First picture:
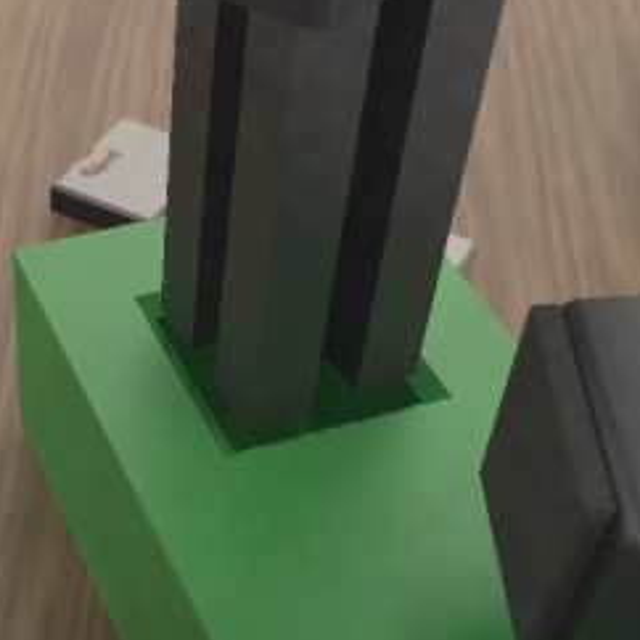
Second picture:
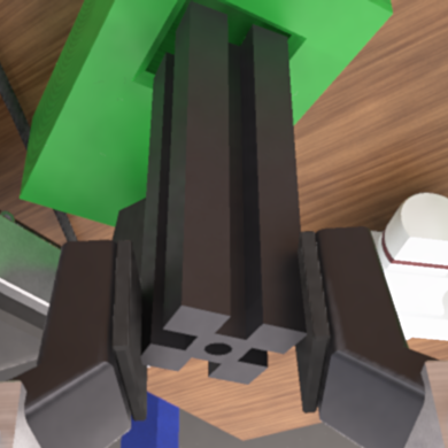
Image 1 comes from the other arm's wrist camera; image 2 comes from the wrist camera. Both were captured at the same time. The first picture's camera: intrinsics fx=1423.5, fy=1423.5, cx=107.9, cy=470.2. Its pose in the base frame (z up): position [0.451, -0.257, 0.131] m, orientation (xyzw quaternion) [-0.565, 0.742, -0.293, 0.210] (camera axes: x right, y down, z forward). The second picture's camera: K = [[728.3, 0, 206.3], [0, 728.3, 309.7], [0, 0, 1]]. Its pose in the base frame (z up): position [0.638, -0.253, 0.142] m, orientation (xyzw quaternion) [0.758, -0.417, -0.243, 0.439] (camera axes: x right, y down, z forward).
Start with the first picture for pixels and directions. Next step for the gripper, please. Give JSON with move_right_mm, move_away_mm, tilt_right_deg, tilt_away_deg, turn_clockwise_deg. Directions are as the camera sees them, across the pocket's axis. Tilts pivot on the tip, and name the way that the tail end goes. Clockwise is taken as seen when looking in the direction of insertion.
{"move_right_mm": 0.3, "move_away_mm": -0.6, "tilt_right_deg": 0, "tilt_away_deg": 0, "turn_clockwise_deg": 4}
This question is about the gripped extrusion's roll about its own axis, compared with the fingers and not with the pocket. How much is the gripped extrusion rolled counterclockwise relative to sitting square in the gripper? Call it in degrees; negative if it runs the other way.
-25.7
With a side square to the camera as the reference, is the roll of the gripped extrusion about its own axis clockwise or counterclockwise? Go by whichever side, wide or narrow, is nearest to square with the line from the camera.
counterclockwise
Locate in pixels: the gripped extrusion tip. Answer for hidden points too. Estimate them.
(285, 340)
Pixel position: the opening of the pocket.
(288, 345)
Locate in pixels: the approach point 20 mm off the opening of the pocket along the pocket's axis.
(311, 193)
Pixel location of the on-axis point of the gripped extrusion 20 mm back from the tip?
(307, 186)
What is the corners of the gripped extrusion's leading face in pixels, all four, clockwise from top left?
(160, 308), (319, 260), (416, 372), (248, 429)
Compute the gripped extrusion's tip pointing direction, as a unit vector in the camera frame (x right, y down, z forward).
[-0.01, 0.67, 0.74]
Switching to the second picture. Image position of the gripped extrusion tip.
(218, 58)
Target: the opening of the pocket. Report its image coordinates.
(216, 60)
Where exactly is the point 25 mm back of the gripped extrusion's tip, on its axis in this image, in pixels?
(218, 154)
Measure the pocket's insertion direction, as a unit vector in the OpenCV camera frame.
[0.00, -0.87, 0.50]
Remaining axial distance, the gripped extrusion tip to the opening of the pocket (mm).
0 mm
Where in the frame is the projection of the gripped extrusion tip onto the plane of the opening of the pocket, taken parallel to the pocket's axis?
(218, 57)
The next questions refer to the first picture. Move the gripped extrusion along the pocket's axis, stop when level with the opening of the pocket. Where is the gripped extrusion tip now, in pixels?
(285, 341)
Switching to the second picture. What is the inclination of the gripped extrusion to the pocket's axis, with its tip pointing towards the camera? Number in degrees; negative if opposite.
-0.3
